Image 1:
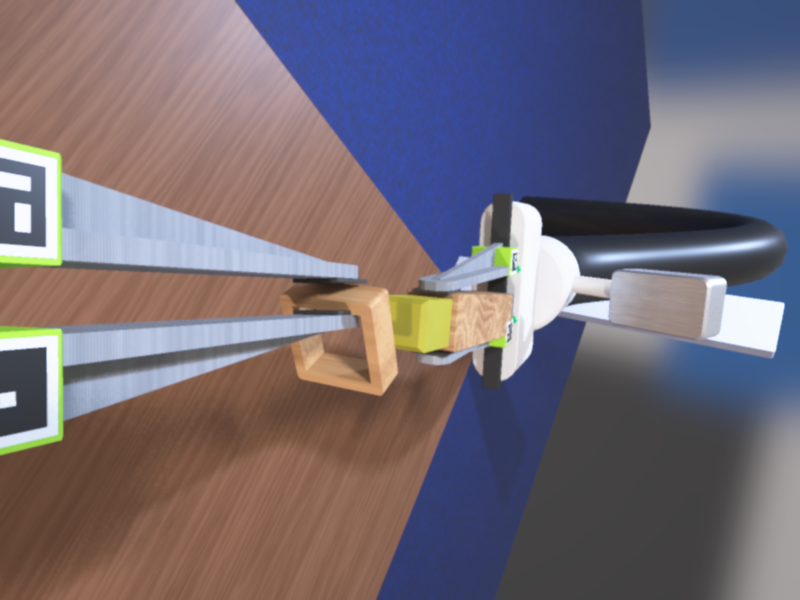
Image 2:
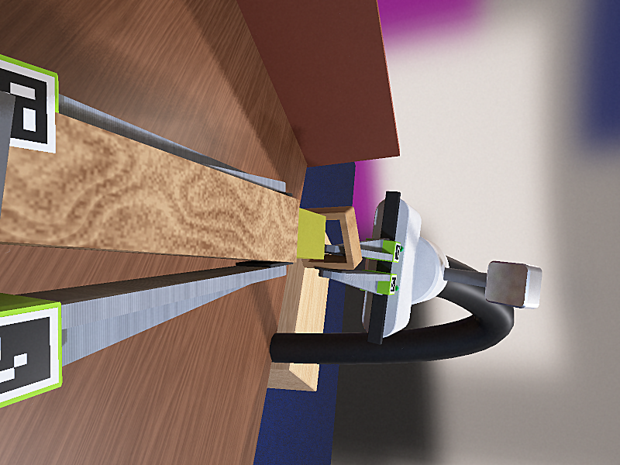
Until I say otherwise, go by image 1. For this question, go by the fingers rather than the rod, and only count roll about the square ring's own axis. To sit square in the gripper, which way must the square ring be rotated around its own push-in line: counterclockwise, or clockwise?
It must be rotated counterclockwise, by 7 degrees.
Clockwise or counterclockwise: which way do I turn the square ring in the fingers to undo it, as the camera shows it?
counterclockwise
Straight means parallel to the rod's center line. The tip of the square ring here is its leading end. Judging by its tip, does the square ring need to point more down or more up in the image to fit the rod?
down
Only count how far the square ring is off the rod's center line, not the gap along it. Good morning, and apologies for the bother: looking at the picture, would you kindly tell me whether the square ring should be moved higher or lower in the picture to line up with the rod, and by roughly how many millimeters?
Lower, by 0.9 mm
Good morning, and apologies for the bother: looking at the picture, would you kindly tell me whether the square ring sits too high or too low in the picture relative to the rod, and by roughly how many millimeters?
Too high, by 0.9 mm
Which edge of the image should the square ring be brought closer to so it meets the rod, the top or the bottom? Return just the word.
bottom
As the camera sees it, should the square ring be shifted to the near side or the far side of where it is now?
the near side
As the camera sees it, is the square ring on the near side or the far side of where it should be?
the far side
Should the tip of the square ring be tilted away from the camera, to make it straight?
Yes
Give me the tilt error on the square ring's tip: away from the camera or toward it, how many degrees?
Toward the camera, 5°
